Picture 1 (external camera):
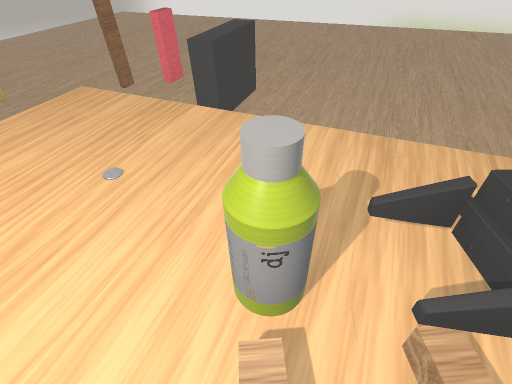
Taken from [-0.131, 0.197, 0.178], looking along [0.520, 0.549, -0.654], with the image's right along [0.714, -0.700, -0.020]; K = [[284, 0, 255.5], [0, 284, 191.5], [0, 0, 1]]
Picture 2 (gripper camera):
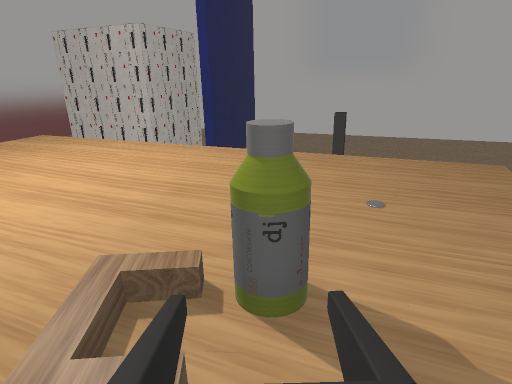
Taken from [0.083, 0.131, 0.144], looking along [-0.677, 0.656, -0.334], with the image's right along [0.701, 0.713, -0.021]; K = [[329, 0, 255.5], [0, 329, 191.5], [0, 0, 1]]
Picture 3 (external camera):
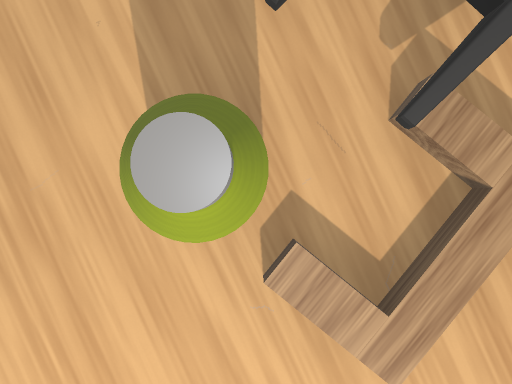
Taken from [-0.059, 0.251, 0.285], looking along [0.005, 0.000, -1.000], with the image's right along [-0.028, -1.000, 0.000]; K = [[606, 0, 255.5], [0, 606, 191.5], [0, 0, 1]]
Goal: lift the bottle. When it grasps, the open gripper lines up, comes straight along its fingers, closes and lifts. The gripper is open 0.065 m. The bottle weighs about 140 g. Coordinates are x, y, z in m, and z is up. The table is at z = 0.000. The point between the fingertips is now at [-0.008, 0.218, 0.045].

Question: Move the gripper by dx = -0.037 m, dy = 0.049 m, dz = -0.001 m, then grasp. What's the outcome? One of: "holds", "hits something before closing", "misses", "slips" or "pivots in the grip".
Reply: holds
